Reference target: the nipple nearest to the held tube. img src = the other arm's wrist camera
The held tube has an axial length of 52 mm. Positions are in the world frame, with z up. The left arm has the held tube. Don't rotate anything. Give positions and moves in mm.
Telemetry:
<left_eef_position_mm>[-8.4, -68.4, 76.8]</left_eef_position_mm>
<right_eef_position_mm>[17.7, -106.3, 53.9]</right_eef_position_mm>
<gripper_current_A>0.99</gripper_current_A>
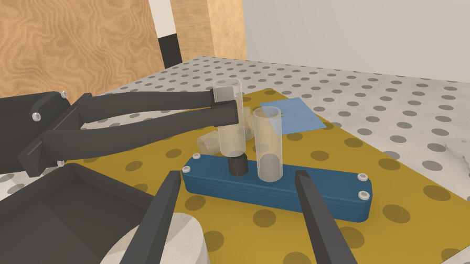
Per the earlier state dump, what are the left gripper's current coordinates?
[-8.4, -68.4, 76.8]
